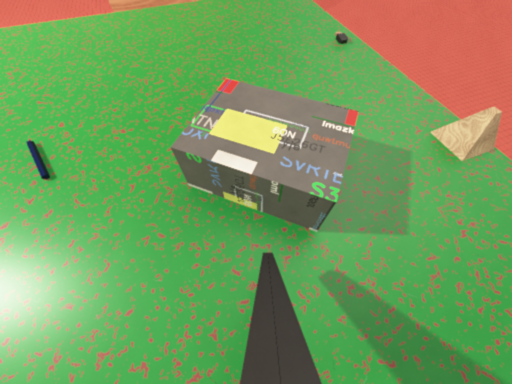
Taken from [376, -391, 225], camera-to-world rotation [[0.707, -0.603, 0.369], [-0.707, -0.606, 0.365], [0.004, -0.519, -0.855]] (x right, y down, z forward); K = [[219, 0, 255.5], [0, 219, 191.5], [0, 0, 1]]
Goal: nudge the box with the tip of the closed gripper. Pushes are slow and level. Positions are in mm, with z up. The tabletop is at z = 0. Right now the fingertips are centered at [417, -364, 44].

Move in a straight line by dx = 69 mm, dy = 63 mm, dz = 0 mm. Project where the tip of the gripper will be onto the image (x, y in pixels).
[268, 166]

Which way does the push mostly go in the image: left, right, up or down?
up

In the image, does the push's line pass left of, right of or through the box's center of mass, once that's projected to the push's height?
Through it

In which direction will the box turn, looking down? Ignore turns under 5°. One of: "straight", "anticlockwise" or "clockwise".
straight
